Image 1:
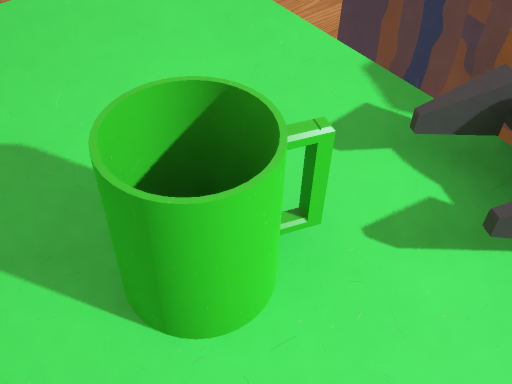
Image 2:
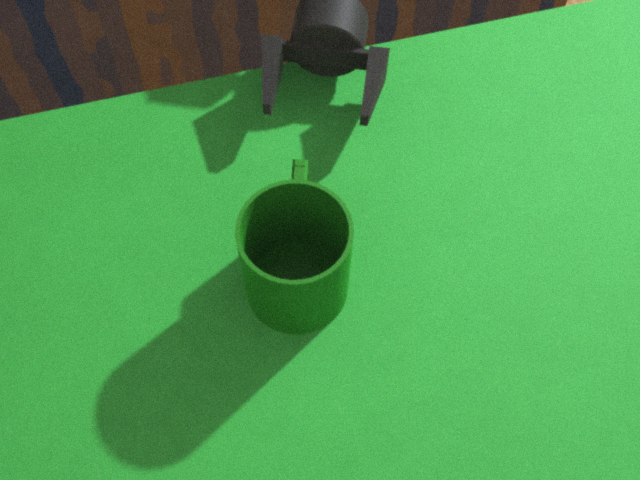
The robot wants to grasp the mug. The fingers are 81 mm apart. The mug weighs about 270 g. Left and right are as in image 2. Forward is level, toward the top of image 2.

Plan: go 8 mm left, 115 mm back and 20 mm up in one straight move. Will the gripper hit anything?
No.
